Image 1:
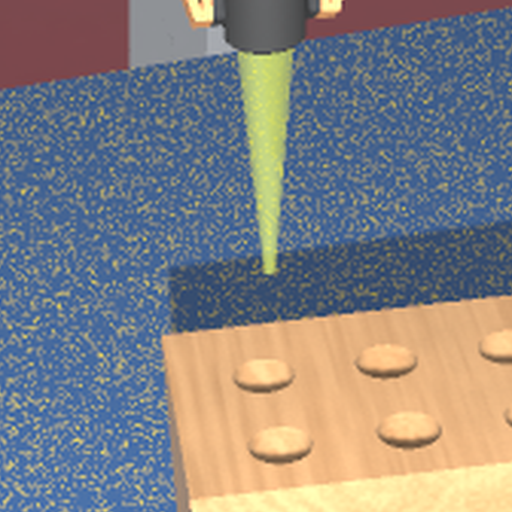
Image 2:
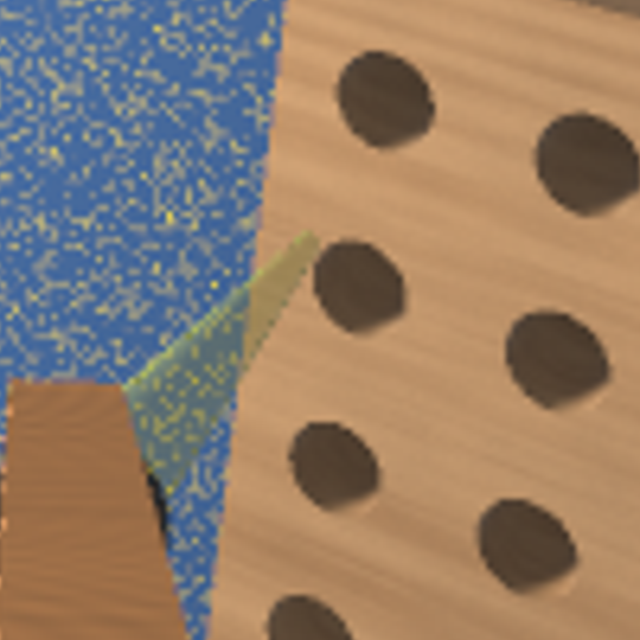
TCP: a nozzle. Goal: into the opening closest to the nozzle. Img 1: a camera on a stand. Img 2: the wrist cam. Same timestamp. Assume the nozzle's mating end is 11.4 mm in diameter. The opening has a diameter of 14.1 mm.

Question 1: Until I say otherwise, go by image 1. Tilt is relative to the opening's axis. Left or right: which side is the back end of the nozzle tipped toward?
Right
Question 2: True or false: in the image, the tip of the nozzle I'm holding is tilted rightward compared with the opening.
False
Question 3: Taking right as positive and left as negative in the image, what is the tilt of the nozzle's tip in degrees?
-1.8°
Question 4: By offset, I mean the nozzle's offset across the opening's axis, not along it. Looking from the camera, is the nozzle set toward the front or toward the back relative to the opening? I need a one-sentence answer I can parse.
It is set toward the back.
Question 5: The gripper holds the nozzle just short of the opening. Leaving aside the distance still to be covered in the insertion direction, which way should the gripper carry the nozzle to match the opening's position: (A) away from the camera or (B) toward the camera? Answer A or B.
B
